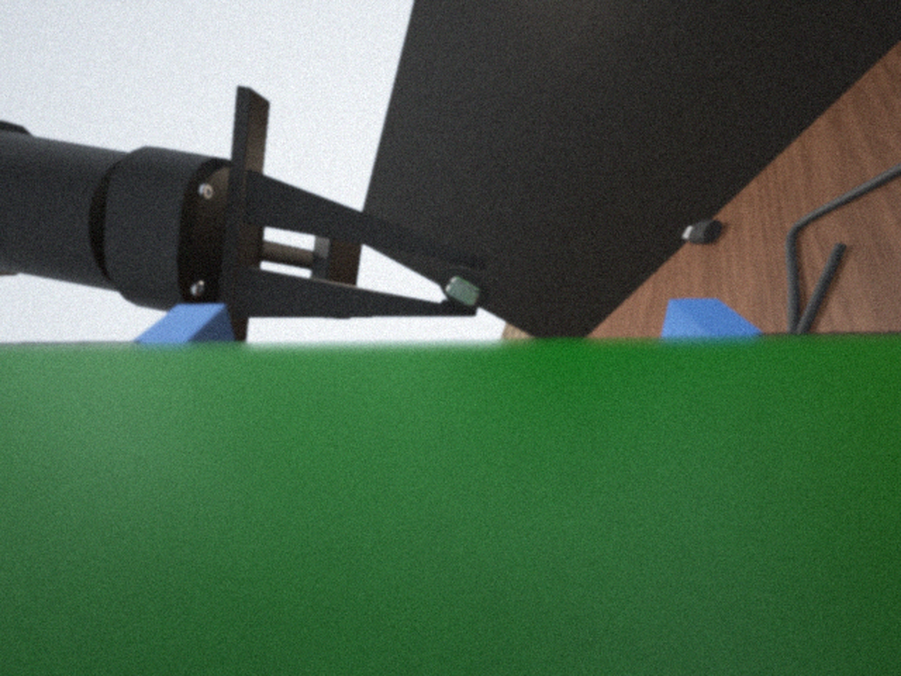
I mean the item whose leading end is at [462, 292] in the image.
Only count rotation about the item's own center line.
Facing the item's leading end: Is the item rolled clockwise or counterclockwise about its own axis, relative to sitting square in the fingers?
clockwise
